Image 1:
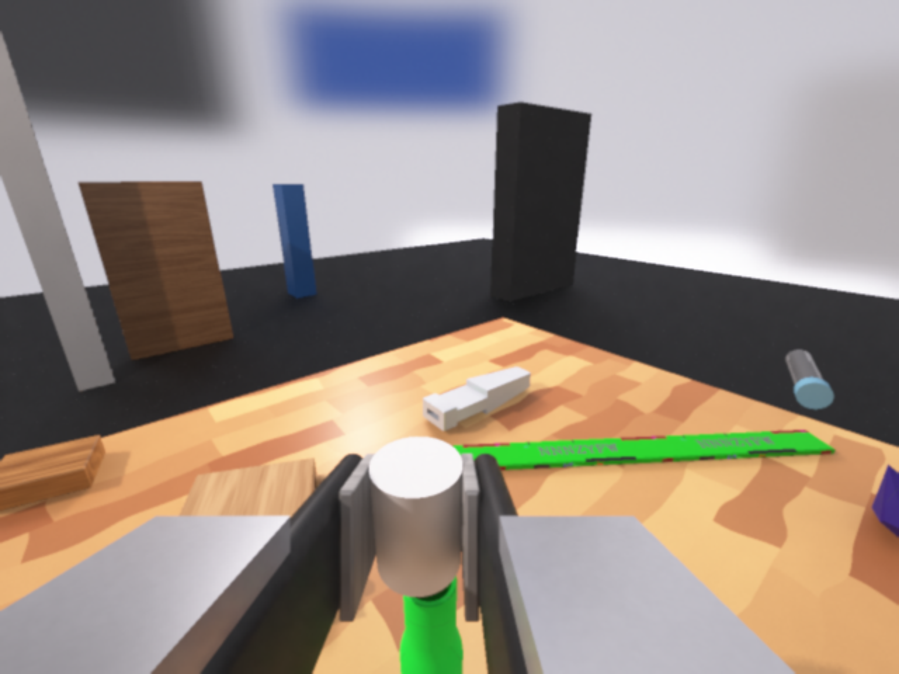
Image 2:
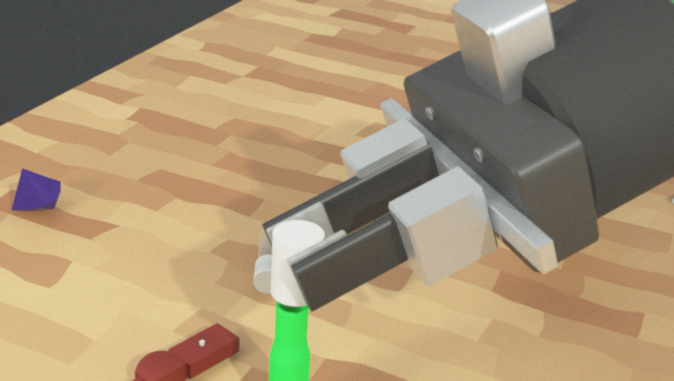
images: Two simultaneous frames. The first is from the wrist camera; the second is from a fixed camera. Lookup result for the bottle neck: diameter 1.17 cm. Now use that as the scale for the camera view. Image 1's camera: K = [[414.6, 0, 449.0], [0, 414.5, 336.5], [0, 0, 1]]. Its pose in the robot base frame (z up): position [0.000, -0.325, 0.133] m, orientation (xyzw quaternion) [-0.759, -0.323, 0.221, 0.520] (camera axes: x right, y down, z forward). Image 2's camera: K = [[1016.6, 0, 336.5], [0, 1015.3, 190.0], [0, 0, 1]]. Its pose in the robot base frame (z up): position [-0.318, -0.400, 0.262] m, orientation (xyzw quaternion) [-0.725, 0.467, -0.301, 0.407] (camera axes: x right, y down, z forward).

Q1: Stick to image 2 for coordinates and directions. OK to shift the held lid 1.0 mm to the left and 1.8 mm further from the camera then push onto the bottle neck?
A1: Yes. It's already straight, so go ahead.
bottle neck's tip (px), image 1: x=429, y=580
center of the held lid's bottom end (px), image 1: x=419, y=558
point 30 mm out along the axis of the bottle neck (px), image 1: x=427, y=465
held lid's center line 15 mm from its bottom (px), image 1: x=417, y=502
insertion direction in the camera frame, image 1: [0.00, 0.93, 0.36]
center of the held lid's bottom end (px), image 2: x=295, y=292
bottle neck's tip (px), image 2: x=292, y=304
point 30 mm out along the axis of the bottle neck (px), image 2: x=295, y=231
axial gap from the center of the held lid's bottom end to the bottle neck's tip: 6.5 mm
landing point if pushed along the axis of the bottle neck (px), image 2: x=295, y=307
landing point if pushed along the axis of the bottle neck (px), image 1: x=420, y=581
